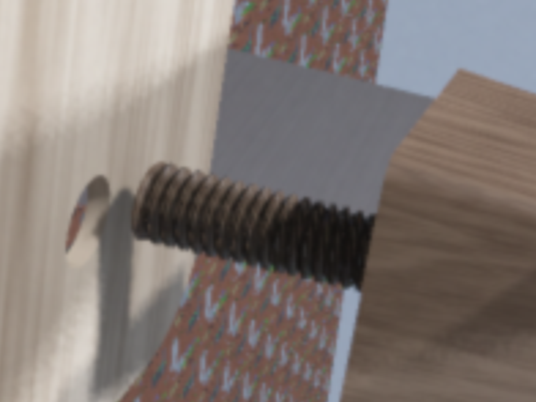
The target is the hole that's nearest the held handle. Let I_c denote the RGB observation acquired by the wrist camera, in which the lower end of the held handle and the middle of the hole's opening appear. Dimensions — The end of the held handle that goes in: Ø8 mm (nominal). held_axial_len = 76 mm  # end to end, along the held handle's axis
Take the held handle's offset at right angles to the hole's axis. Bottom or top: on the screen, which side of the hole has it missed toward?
top
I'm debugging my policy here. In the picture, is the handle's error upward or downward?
Upward
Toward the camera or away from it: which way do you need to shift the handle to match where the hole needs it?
Toward
